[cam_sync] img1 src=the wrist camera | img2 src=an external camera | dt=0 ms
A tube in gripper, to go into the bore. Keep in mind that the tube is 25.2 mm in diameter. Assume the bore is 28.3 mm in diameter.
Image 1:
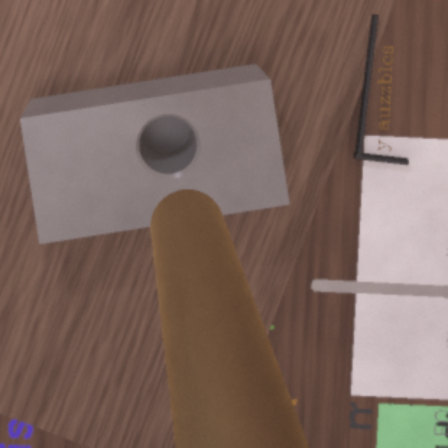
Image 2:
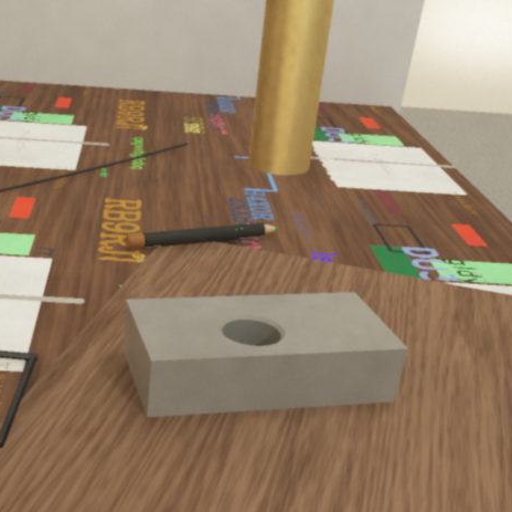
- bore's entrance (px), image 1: [168, 146]
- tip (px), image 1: [187, 226]
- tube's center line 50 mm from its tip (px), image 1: [214, 340]
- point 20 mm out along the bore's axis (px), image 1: [171, 164]
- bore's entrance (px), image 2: [251, 329]
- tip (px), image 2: [278, 165]
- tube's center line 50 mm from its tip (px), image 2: [295, 33]
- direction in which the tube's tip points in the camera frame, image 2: [-0.04, 0.83, 0.55]
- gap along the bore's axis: 79.0 mm
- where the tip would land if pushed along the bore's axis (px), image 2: [253, 335]
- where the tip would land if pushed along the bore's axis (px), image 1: [168, 135]
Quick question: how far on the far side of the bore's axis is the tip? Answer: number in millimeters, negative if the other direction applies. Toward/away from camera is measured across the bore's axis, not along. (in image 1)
-5.2
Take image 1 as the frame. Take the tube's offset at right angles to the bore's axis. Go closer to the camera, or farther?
Farther.
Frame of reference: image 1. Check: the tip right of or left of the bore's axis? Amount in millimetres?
right, 1.3 mm
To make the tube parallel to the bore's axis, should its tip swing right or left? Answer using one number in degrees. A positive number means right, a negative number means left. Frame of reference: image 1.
1.1
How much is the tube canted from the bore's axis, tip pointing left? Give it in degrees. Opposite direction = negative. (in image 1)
1.1
